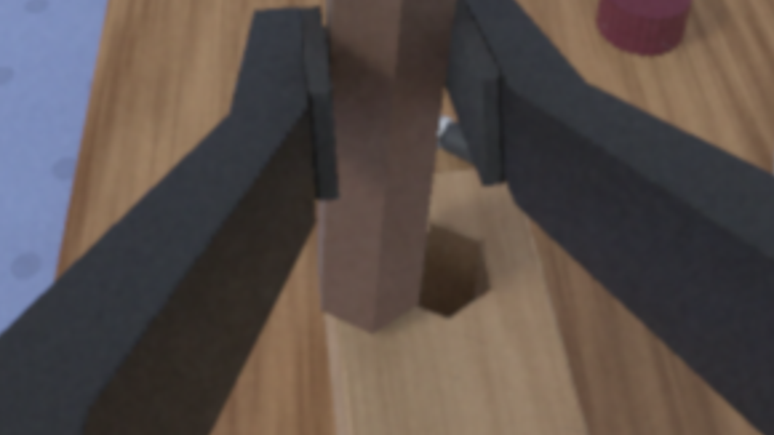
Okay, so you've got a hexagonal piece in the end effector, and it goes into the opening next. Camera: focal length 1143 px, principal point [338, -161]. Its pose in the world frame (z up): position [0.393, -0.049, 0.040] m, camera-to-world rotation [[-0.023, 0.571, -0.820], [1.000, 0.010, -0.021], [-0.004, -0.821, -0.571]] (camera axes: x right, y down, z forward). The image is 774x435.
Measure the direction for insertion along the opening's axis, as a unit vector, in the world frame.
[0.00, 0.00, -1.00]
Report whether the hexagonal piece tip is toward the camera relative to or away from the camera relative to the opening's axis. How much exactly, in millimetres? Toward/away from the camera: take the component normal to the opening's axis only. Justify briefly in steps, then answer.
Tip at [366, 283], opening at [439, 266]
Gap along the axis ≈ 1.6 mm
Pushed straight in, it lands at [366, 289]
Its miss has a component of 28.3 px toward the camera
Scale that way ≈ 6.27 px/mm
Offset = 28.3 / 6.27 = 4.5 mm
=> 4.5 mm toward
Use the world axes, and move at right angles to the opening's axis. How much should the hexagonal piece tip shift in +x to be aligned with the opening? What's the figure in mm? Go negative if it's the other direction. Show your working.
Move right ≈ 10.0 mm, along [0.06, 1.00, 0.00]
Move away from the camera ≈ 4.5 mm, along [-1.00, 0.06, 0.00]
x: 10.0 × 0.06 + 4.5 × -1.0 = -3.9 mm
=> -3.9
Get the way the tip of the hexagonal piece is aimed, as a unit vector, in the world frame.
[-0.02, -0.04, -1.00]
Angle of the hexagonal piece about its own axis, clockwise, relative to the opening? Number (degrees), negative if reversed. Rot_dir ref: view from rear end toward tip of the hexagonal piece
1
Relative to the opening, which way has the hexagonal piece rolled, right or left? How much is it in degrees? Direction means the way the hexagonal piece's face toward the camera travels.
1 deg left
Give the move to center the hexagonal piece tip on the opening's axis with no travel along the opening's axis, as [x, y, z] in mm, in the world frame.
[-3.9, 10.3, 0.0]
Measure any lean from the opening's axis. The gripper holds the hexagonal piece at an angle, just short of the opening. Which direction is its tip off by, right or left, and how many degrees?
Left, 2 degrees
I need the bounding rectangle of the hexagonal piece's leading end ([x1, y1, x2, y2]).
[317, 237, 417, 331]
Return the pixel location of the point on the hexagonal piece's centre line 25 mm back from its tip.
[375, 167]
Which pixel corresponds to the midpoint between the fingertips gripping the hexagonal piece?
[383, 47]
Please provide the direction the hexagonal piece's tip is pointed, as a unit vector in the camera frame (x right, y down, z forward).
[-0.03, 0.81, 0.58]
